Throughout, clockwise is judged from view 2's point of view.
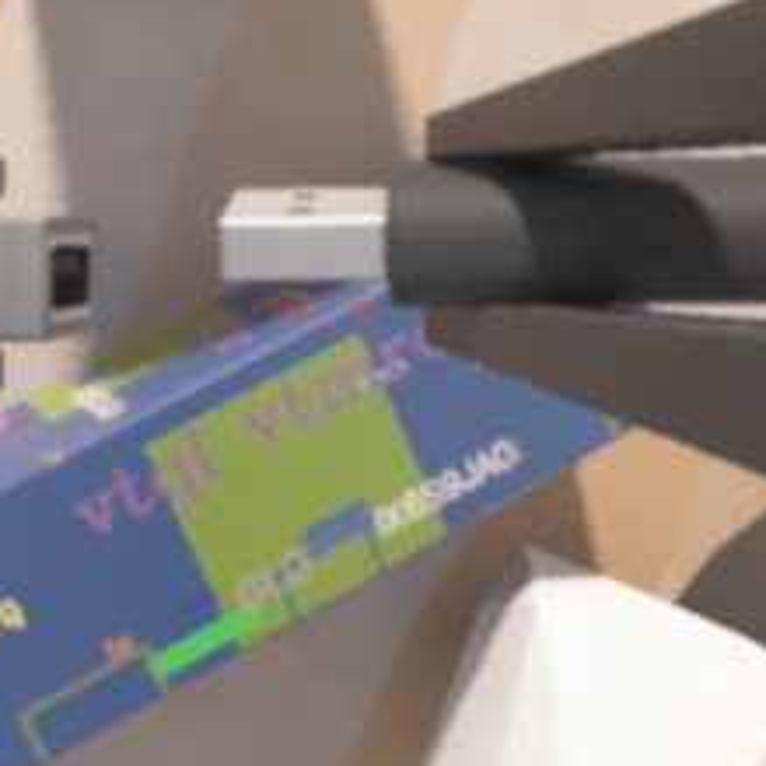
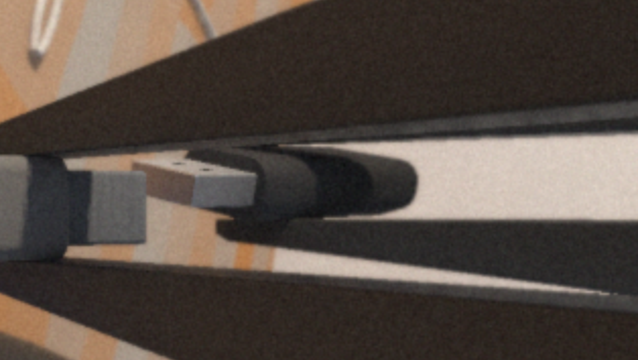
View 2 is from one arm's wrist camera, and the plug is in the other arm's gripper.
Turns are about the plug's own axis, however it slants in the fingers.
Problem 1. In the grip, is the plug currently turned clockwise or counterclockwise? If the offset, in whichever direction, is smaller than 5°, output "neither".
clockwise
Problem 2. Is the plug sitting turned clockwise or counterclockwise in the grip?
clockwise
